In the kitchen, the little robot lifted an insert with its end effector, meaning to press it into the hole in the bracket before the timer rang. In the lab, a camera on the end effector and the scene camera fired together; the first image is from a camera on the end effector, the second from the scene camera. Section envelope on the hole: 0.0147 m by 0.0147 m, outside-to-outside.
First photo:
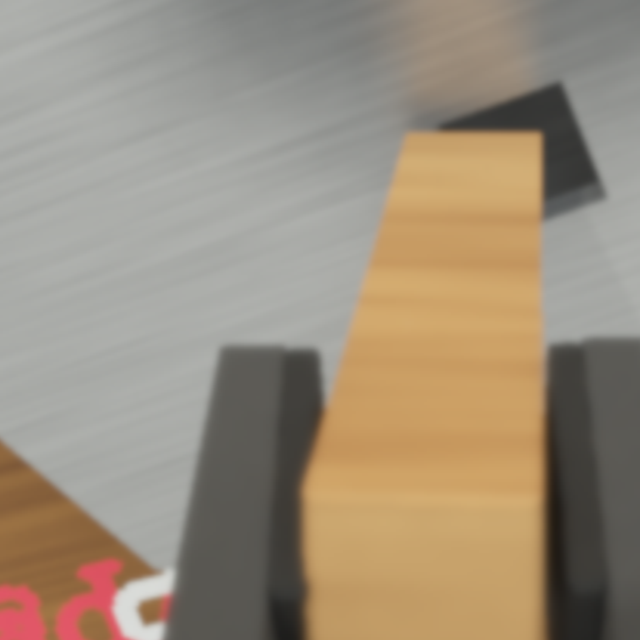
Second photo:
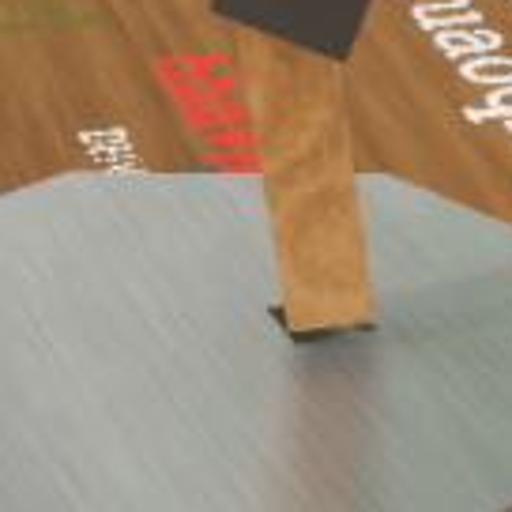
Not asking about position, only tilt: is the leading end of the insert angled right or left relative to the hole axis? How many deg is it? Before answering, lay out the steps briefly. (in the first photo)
Leading end at (474, 195)
50 mm back along its center line: (446, 423)
If it were straight, that would be at (484, 499)
The difference has a component of 32.0 px left
At about 13.79 px/mm, that's 32.0 / 13.79 = 2.3 mm
Its rear end leans asin(2.3 / 50) = 3° that way, so its leading end points right
Answer: right, 3°
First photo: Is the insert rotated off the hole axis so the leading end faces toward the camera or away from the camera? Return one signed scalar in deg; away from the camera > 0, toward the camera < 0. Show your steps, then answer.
If it were straight, the insert would be seen about 26° from end-on
It's seen about 19° from end-on
Its rear end leans 26 - 19 = 7° toward the camera, so its leading end points away from the camera
Answer: 7
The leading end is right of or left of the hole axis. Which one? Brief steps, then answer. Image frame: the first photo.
Leading end at (474, 195), hole at (520, 163)
Gap along the axis ≈ 4.4 mm
Pushed straight in, it lands at (473, 177)
Its miss has a component of 48.0 px left
Scale that way ≈ 9.39 px/mm
Offset = 48.0 / 9.39 = 5.1 mm
Answer: left
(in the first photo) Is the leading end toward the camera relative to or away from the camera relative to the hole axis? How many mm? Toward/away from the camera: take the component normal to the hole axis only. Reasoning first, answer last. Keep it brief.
The first photo: leading end at (474, 195), hole at (520, 163)
The second photo: leading end at (330, 308), hole at (321, 318)
Let g be the gap along the axis, d the offset away from the first photo's camera, and s the offset to the right in the first photo
s ≈ -5.1 mm
In the first photo it looks 2.9 mm out along the axis: 0.42 g + 0.91 d + 0.03 s = 2.9
In the second photo it looks 1.7 mm out along the axis: 0.9 g + 0.02 d + 0.44 s = 1.7
Solving: g = 4.4 mm, d = 1.3 mm
Answer: away, 1.3 mm
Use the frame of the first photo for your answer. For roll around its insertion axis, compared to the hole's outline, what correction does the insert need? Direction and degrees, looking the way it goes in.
Counterclockwise 21°
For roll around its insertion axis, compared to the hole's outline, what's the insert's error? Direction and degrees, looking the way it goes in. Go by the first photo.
Clockwise 21°
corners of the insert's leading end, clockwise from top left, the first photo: (412, 135), (535, 136), (535, 255), (413, 253)
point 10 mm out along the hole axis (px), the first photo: (524, 205)
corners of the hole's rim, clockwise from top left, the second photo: (265, 308), (347, 293), (378, 329), (295, 344)
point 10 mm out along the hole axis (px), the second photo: (320, 263)
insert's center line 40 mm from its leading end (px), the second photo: (293, 79)
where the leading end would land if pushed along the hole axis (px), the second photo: (331, 332)
